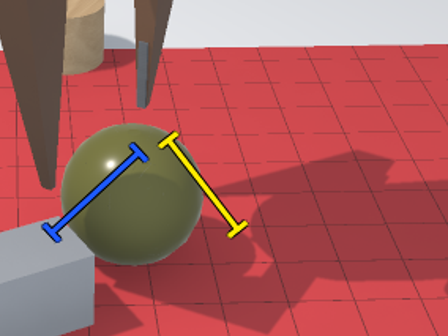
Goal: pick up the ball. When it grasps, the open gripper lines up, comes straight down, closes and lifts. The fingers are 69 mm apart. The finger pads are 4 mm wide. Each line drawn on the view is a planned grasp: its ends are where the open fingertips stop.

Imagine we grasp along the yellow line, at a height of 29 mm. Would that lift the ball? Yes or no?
No
